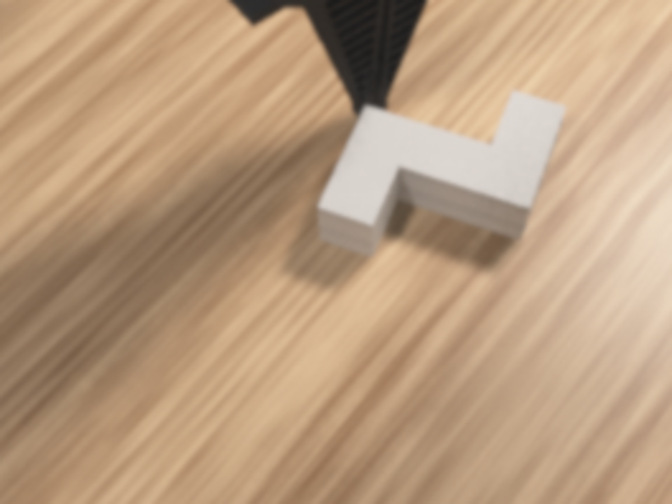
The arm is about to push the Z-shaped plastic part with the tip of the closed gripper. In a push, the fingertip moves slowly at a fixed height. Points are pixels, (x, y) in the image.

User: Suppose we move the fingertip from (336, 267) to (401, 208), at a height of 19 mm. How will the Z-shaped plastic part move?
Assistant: It slides along with almost no turn.
